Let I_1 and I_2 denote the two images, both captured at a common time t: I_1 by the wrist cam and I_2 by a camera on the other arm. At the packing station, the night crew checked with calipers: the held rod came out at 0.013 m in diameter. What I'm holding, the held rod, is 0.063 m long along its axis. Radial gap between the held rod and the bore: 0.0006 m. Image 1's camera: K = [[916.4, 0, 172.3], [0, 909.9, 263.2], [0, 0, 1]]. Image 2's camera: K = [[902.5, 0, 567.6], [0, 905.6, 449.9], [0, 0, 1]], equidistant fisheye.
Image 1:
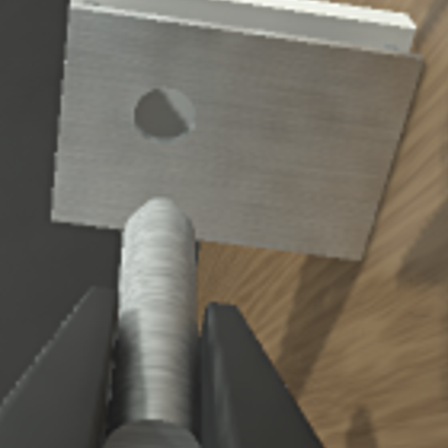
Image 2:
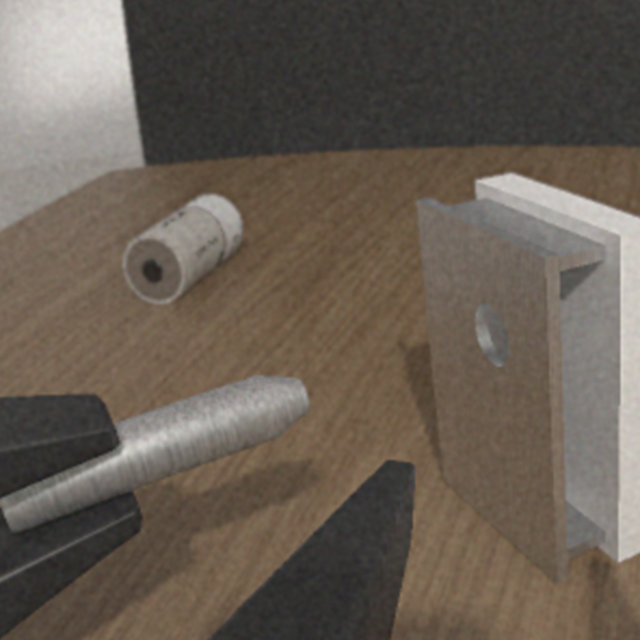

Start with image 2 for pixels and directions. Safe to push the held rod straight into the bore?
Yes. It's lined up and straight, so push it straight in.
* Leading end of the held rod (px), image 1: (160, 213)
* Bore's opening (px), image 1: (164, 116)
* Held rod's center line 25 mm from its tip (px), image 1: (157, 290)
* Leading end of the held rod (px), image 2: (302, 395)
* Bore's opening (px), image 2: (491, 334)
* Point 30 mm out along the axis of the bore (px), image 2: (366, 374)
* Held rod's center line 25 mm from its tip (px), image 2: (185, 435)
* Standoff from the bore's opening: 44.3 mm
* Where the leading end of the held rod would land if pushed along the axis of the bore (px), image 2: (491, 335)
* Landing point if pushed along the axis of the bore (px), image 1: (164, 116)
